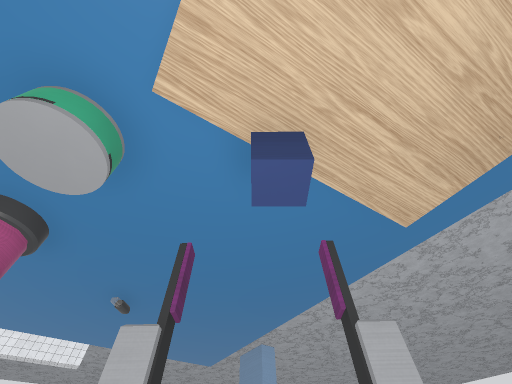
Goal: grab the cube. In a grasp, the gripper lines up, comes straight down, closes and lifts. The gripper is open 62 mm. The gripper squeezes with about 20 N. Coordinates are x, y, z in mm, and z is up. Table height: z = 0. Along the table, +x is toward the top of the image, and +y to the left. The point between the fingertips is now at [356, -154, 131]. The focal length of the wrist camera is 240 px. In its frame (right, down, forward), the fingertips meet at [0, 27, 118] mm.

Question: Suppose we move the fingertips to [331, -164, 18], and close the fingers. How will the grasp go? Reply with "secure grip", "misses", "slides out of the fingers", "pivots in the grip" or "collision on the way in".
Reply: collision on the way in
